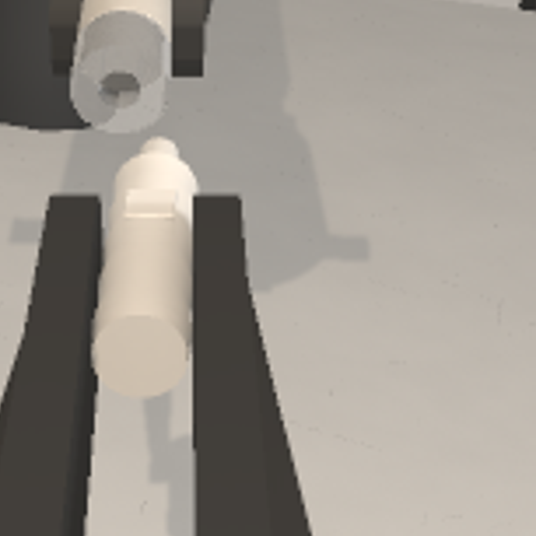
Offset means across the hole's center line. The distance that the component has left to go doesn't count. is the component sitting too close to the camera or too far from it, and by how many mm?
too far from the camera, 3.1 mm
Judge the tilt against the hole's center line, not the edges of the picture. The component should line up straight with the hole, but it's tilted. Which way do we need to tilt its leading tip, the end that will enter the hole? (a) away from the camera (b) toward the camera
b
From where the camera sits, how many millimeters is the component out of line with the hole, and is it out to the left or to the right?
4.2 mm, to the right
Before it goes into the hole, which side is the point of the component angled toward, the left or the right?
It's angled toward the right.
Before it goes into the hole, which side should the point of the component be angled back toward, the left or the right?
It should be angled back toward the left.
